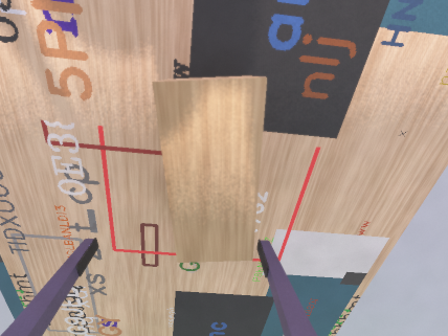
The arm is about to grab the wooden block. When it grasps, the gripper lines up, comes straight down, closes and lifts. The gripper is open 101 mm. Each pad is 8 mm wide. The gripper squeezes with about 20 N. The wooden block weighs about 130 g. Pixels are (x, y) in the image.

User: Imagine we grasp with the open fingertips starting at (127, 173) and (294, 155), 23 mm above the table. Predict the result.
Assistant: It's held firmly, and lifts cleanly.
